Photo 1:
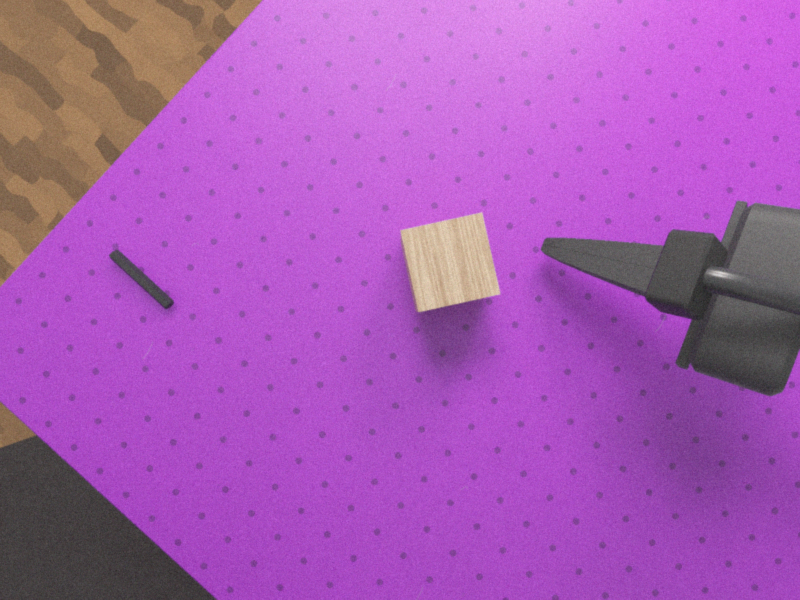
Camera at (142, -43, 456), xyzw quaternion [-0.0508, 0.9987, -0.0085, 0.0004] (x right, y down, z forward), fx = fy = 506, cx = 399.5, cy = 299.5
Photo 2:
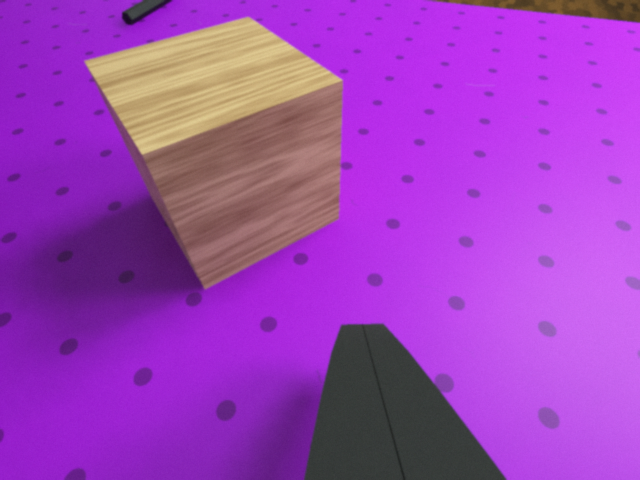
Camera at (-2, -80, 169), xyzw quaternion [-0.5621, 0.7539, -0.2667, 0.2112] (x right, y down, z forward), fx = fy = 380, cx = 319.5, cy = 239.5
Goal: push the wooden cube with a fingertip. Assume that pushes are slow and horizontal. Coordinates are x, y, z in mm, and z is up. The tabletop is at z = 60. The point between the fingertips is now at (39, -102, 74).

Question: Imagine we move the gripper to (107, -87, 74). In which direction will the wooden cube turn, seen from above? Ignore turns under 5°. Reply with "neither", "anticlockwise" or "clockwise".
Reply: anticlockwise
